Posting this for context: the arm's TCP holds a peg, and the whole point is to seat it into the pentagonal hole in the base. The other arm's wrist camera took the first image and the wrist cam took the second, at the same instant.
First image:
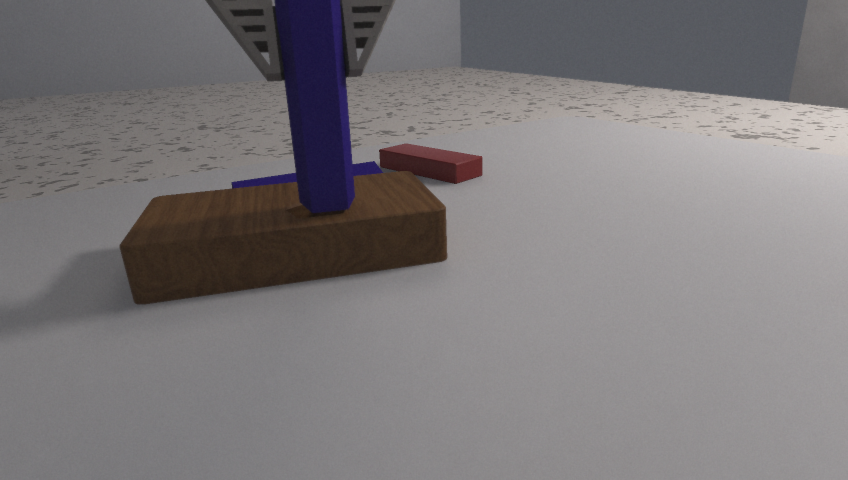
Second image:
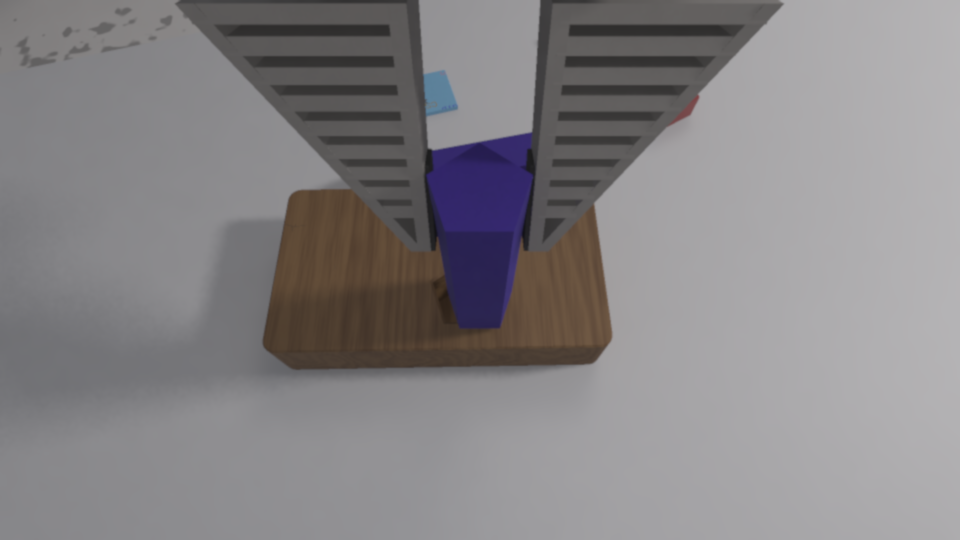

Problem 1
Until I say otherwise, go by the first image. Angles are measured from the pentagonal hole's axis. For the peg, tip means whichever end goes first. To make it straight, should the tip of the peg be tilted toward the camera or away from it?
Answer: The tip should be tilted 5° toward the camera.

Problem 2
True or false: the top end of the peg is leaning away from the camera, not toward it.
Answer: False

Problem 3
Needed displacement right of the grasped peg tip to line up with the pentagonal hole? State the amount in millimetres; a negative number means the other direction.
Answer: -3.8

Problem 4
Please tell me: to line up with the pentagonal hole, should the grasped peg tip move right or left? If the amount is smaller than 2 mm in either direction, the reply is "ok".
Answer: left

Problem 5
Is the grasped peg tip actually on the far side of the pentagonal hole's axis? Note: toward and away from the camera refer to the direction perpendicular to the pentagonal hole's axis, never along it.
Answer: no

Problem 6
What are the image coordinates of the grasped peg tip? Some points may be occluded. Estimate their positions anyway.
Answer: (328, 202)

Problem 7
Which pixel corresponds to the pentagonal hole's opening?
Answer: (318, 207)

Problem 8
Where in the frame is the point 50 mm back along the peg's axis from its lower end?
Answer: (314, 62)

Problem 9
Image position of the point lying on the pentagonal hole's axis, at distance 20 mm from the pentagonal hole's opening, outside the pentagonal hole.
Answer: (312, 155)

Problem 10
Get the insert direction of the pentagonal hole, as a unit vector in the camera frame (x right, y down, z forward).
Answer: [0.04, 0.93, 0.37]

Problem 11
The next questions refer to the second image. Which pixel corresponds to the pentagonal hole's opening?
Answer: (468, 291)

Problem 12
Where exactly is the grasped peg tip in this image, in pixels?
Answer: (479, 301)

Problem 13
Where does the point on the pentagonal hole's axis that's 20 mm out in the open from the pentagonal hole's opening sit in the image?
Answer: (467, 264)

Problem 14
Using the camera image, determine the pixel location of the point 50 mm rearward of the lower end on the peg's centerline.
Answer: (479, 234)

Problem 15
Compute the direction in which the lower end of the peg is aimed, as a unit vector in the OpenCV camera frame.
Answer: [0.00, 0.37, 0.93]

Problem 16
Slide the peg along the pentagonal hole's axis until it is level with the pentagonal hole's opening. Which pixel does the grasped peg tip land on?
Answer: (479, 305)

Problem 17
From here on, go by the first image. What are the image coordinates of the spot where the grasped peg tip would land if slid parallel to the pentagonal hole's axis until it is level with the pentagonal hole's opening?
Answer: (329, 209)

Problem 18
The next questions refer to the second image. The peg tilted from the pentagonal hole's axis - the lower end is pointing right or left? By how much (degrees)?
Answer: 0 degrees

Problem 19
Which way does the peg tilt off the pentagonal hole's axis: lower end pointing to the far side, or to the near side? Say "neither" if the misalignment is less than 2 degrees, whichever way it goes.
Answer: far side

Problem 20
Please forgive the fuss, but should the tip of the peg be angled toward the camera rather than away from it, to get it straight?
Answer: Yes
